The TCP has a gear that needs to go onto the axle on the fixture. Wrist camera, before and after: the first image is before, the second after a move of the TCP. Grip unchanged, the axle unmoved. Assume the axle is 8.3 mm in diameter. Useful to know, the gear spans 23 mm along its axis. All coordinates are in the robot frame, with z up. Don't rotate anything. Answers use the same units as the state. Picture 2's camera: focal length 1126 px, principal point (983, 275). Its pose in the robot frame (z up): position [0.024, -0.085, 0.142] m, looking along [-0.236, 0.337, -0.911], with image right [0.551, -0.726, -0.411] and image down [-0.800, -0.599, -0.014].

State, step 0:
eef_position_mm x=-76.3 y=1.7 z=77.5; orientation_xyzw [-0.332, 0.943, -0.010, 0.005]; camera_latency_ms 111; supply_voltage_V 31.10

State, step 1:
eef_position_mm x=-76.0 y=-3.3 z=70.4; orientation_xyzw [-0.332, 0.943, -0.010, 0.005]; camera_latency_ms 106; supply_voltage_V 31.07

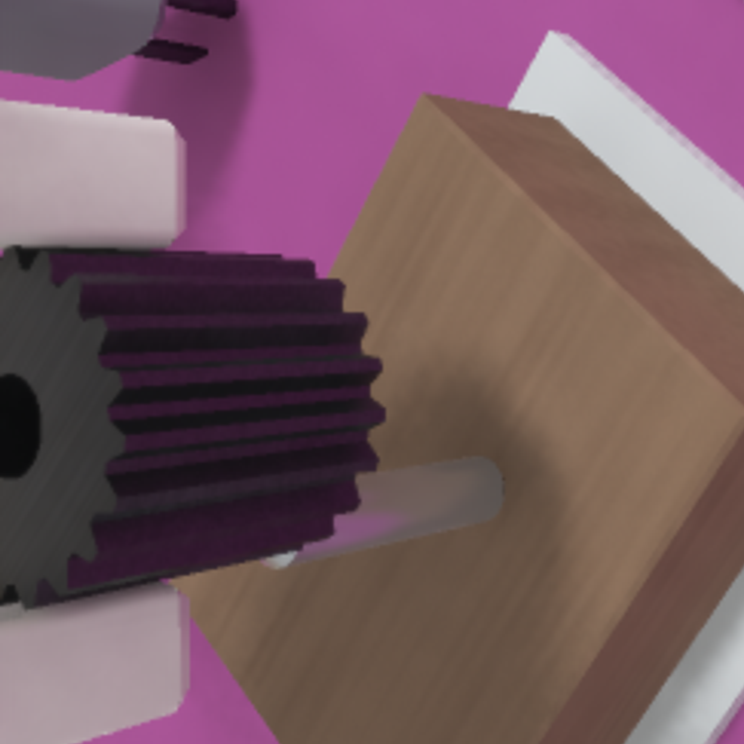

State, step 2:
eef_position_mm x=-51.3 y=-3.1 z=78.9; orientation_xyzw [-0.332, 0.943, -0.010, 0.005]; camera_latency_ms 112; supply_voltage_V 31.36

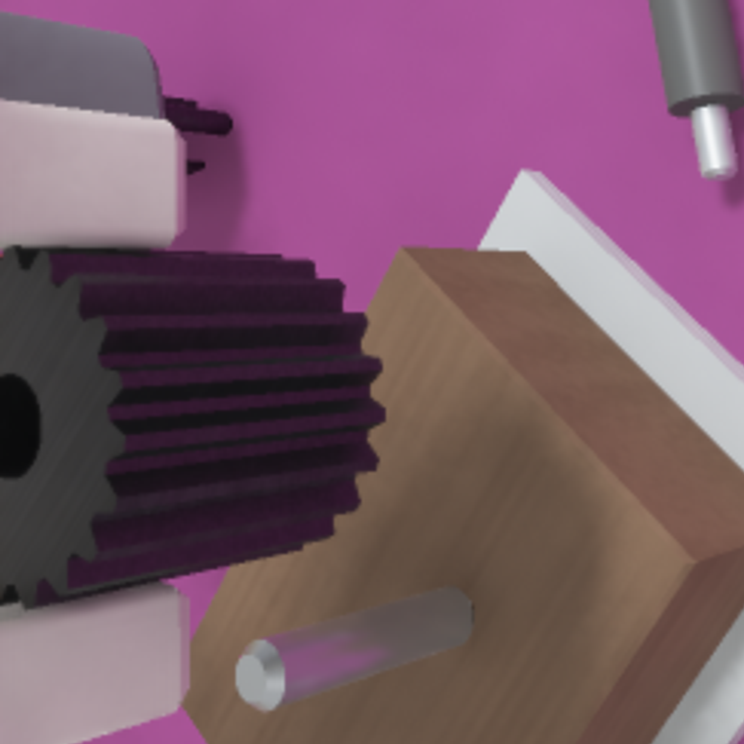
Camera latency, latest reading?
112 ms
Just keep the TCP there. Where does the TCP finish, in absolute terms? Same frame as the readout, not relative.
x=-51.3 y=-3.1 z=78.9
